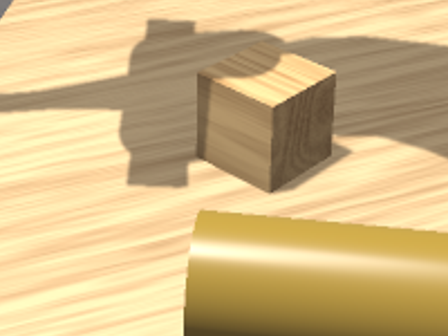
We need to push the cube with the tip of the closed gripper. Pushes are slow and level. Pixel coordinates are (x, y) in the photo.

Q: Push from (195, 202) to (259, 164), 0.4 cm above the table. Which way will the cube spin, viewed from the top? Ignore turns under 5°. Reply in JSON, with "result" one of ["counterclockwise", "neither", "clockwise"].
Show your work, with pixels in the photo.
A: In the photo, it goes mostly right.
The center of mass is at (265, 115). Projected to the push's height, it's at (264, 145).
The push's line passes below the center of mass.
Pushing right, below the center of mass, turns it counterclockwise.
Answer: {"result": "counterclockwise"}
